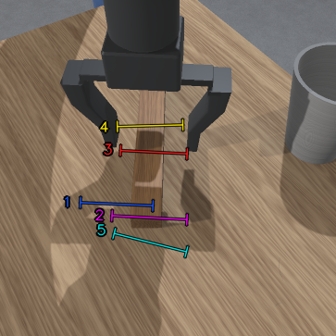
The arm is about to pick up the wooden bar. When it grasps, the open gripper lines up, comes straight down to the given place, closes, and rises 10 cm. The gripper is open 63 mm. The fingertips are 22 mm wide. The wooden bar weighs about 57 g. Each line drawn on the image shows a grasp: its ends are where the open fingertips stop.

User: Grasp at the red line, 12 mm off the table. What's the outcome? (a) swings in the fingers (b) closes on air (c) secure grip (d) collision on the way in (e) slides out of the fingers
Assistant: c
